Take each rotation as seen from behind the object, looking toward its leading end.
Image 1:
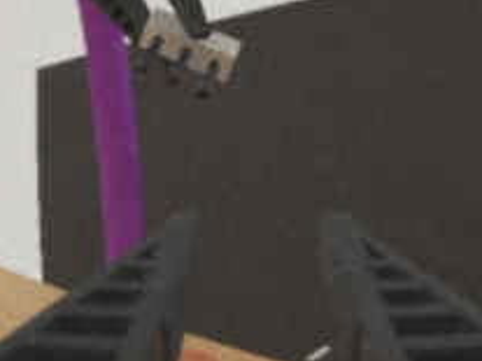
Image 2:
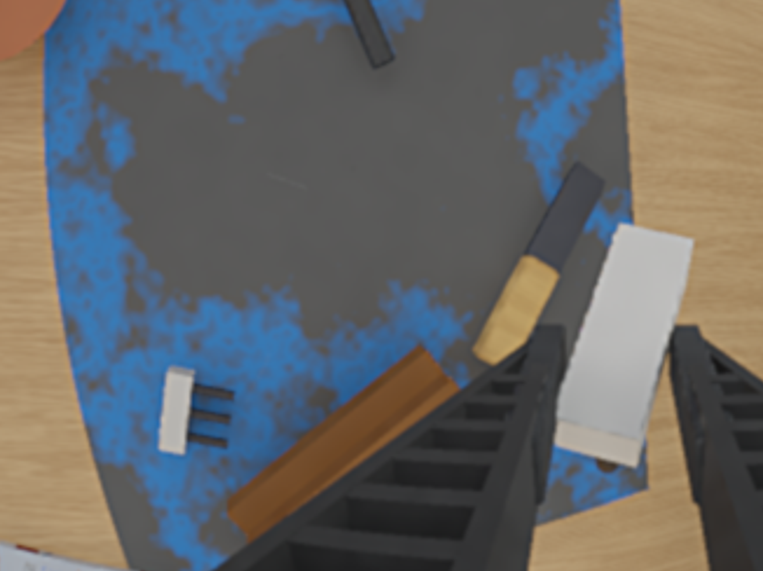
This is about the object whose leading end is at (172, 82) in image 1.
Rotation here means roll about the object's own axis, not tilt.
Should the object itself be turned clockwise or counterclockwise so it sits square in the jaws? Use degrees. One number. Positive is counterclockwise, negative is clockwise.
+15
